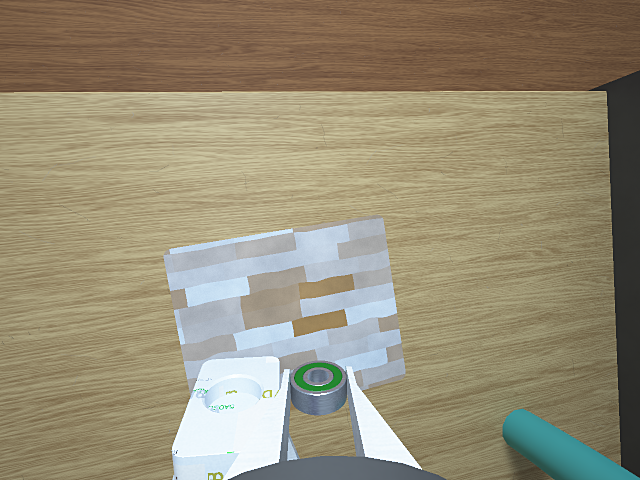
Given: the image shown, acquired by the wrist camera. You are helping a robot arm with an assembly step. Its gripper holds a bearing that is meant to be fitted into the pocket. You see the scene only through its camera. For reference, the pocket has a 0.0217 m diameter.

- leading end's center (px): x=319, y=395
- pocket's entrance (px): x=233, y=392
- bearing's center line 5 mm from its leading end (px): x=318, y=383
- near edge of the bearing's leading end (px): x=323, y=415
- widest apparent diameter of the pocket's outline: 58 px
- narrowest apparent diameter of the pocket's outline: 35 px
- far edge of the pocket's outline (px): x=236, y=375
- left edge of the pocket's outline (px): x=204, y=394
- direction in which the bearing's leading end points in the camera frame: [0.03, 0.97, 0.22]
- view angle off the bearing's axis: 53 degrees
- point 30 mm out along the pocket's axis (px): x=229, y=321
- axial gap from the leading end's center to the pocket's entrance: 2.8 mm
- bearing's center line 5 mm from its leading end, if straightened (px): x=319, y=383
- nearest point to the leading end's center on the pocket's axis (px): x=233, y=385
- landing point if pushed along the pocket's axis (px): x=318, y=401

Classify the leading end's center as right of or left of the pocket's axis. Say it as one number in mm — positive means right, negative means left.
32.3

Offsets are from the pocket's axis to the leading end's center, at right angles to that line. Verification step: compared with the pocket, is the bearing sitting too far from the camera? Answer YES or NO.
NO

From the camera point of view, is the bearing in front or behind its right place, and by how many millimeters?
In front, 9.5 mm
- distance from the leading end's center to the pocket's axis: 33.7 mm
